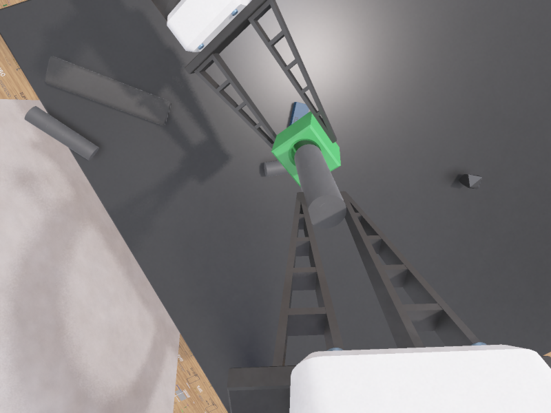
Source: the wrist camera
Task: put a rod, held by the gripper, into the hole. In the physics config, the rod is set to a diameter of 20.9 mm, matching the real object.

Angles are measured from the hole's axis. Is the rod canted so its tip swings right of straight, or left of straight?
Left

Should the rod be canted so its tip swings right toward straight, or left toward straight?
Right

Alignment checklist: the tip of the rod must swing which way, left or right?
right

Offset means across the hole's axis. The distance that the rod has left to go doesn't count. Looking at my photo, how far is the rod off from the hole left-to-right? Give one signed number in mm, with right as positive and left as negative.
+2.9 mm

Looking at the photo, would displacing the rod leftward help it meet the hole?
Yes

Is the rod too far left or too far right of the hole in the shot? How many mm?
Right, 2.9 mm

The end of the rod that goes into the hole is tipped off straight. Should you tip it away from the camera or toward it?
toward
